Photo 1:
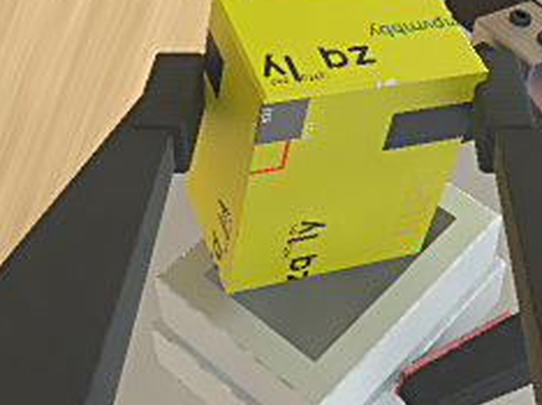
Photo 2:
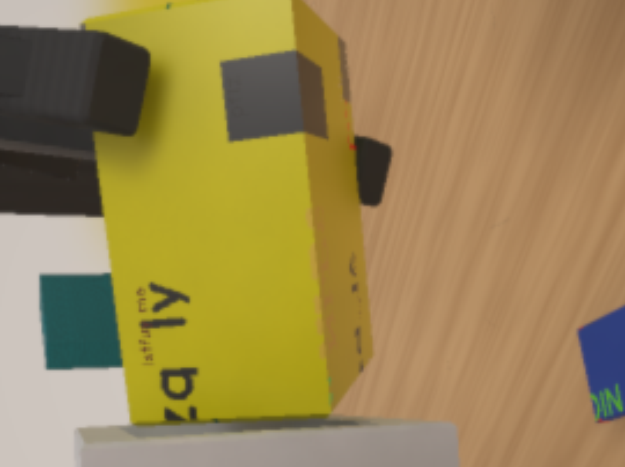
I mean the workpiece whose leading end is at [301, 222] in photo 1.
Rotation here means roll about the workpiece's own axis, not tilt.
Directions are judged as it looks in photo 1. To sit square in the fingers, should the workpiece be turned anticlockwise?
no
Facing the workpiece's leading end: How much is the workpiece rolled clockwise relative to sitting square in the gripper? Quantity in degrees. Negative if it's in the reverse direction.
22.9
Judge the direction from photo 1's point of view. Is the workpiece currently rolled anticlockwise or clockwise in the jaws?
anticlockwise
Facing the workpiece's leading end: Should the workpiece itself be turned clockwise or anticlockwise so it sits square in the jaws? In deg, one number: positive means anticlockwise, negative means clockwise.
22.9
